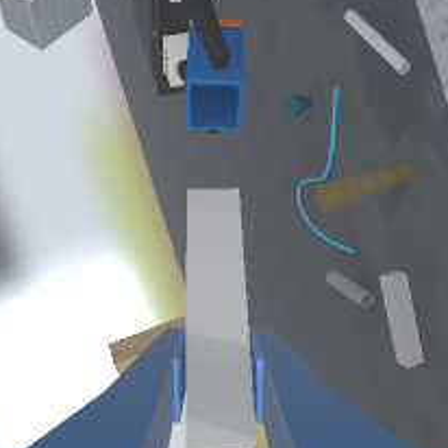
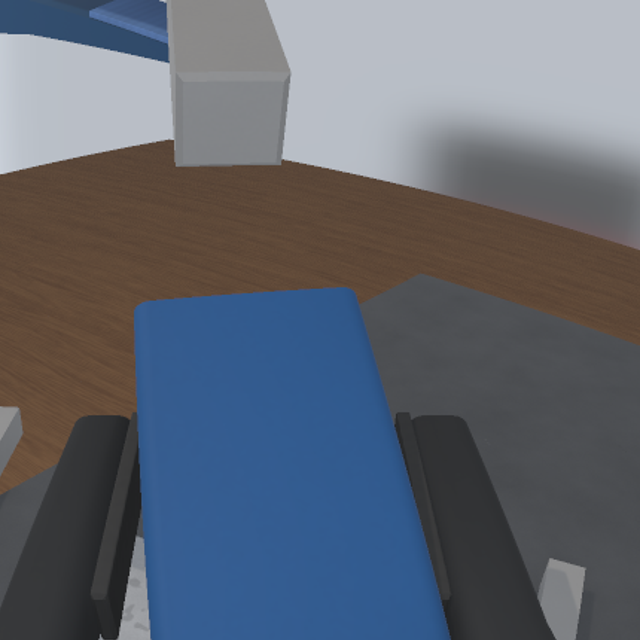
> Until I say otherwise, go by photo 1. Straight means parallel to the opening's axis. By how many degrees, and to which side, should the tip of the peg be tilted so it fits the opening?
2° to the right
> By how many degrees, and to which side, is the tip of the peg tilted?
2° to the left
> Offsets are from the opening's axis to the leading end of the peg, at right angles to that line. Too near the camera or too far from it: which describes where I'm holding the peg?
Too far from it.
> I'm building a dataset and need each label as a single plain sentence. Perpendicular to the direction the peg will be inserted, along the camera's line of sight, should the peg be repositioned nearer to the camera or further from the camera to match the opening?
It should be repositioned nearer to the camera.
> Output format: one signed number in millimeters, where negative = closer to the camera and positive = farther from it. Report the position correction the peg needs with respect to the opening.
-3.9
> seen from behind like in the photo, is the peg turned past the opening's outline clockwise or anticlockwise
anticlockwise
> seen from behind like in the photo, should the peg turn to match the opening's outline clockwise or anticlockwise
clockwise
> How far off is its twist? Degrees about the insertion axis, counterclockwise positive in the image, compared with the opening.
+2
